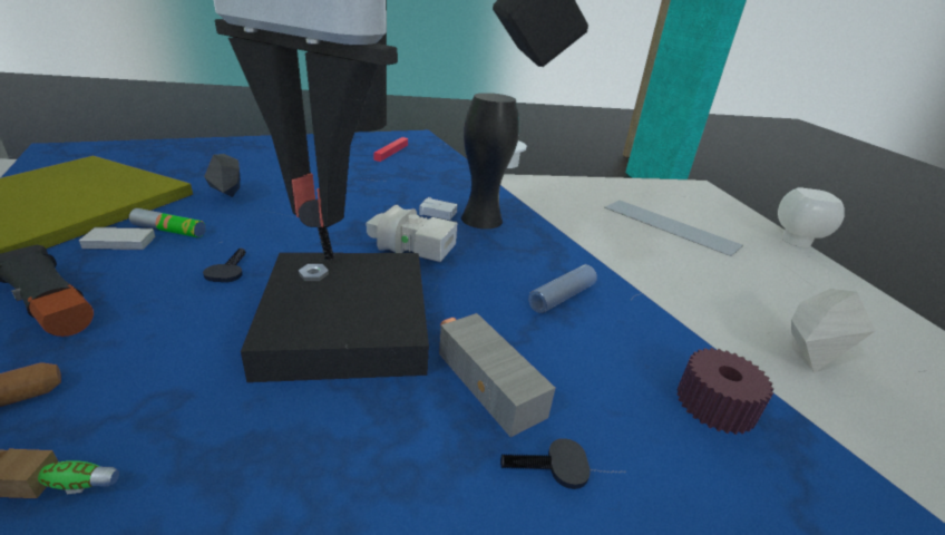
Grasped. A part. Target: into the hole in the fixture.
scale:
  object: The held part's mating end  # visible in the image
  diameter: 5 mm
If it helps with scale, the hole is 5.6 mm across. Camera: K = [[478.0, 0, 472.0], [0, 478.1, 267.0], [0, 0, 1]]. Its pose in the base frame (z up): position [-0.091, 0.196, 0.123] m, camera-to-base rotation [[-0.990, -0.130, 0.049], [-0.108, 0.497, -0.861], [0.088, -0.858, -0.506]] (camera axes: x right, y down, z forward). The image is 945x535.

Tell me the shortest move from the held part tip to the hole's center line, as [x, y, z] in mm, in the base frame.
[3.8, 11.7, 0.0]
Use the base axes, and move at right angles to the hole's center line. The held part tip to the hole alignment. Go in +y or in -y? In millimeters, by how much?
+y, 11.7 mm
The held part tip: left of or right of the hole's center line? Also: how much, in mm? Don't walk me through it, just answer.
Right, 8.1 mm
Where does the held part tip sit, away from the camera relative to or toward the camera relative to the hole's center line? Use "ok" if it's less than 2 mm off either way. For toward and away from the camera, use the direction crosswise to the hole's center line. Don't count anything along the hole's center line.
Away
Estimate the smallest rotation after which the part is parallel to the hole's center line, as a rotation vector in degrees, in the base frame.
[-8, -13, 0]
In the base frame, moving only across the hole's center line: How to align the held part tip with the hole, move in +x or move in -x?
+x
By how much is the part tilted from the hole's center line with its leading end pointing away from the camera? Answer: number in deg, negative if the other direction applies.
-12
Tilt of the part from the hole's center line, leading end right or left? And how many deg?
Right, 8°
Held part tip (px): (329, 258)
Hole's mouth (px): (313, 270)
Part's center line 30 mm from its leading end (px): (315, 201)
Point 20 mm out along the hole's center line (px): (310, 233)
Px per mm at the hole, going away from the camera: 1.1
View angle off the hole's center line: 59°
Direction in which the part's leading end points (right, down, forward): [0.12, 0.92, 0.36]
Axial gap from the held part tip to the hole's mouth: 0.7 mm
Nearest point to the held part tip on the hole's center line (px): (313, 269)
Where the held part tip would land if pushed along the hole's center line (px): (329, 259)
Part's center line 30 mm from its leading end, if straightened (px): (325, 203)
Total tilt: 15°
